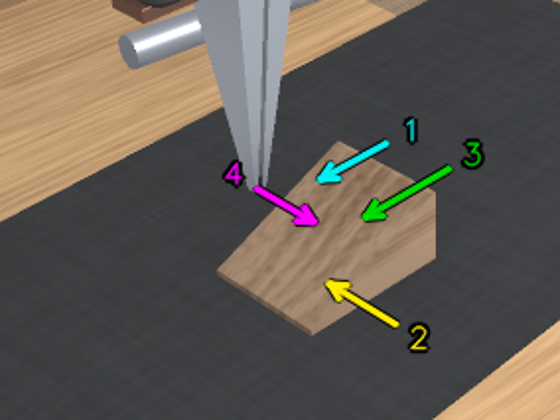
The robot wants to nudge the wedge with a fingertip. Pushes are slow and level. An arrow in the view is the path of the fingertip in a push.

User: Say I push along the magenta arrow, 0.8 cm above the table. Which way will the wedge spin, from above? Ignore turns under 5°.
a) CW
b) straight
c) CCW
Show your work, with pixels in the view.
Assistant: The push goes from [257, 189] to [313, 222].
In the view, it goes mostly right.
The center of mass is at [343, 234]. Projected to the push's height, it's at [344, 240].
The push's line passes through the center of mass.
Pushing right, through the center of mass, slides it with almost no turn.
Answer: b
